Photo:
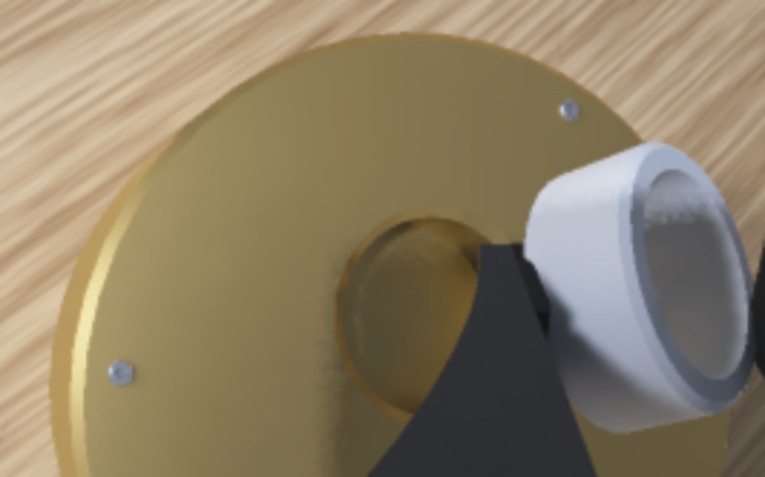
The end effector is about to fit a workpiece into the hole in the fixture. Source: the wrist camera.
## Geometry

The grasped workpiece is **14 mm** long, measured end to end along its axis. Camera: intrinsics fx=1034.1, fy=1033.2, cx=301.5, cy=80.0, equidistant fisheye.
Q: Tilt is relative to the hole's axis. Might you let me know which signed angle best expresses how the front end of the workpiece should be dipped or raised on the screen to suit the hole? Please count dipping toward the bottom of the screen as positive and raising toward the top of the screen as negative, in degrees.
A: -9°
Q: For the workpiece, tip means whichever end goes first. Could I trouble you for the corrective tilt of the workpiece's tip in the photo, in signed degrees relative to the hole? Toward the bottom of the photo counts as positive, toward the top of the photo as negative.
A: -9°
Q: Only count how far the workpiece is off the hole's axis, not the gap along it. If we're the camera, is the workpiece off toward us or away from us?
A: toward us
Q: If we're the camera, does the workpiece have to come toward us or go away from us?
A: away from us
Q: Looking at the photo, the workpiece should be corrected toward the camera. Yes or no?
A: No
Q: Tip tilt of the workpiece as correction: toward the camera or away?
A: As correction, the tip should be tilted 24° away from the camera.
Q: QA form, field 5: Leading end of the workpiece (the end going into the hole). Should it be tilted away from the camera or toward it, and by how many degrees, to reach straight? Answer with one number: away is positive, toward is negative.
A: 24°
